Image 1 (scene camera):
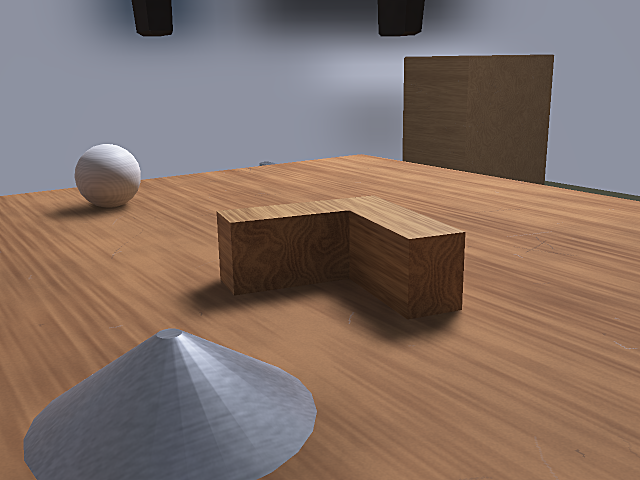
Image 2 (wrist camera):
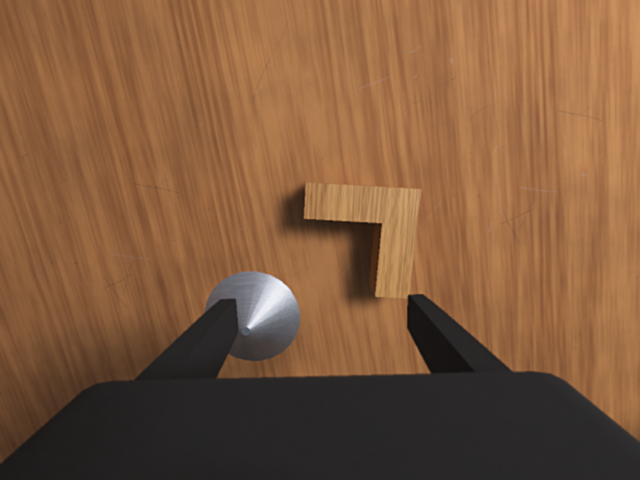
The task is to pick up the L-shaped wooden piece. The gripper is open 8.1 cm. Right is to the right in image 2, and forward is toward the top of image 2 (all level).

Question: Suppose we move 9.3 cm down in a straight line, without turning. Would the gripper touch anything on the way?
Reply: Yes.
